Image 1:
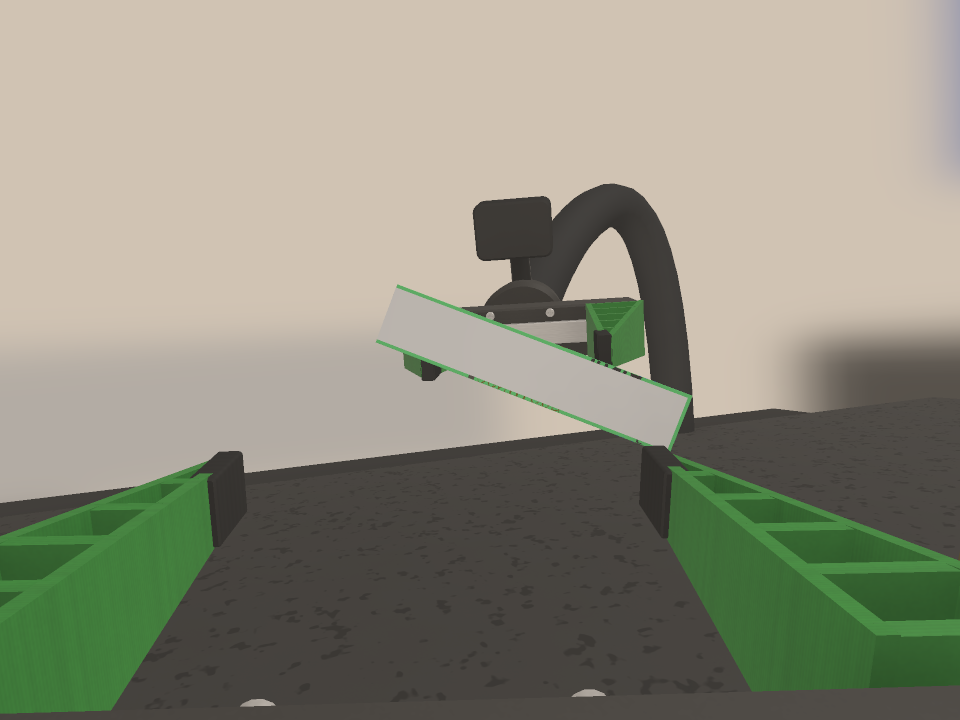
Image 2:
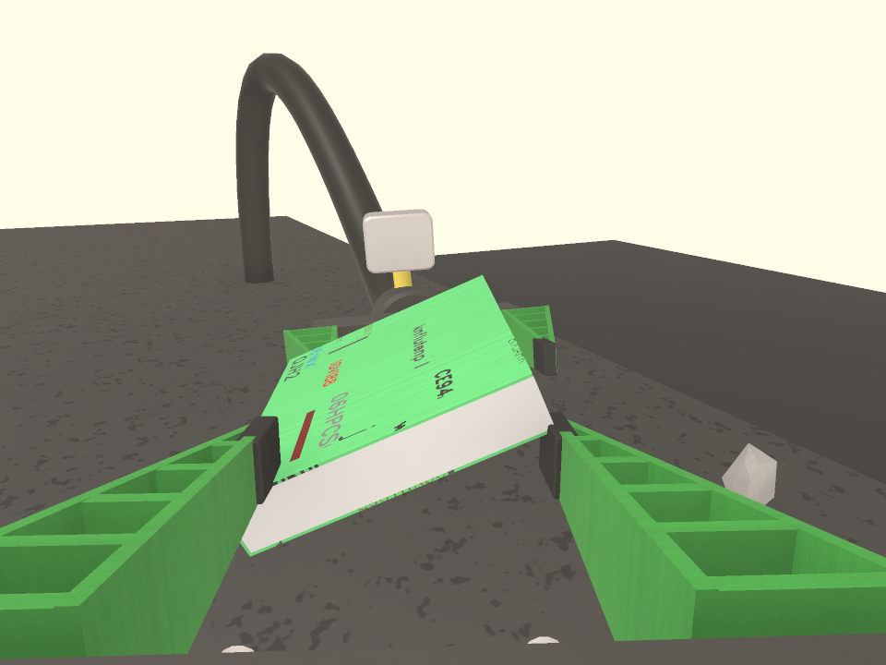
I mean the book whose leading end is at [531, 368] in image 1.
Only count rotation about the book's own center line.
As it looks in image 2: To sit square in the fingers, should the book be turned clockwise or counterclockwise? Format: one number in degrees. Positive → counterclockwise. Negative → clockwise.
-24
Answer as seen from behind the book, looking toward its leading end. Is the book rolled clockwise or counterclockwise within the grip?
Counterclockwise
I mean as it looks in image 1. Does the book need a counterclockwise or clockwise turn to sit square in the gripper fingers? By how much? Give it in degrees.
24° counterclockwise
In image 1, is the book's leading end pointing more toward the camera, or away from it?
Toward
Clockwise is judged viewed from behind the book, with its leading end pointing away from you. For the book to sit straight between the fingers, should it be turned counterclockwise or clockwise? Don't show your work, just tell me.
Clockwise
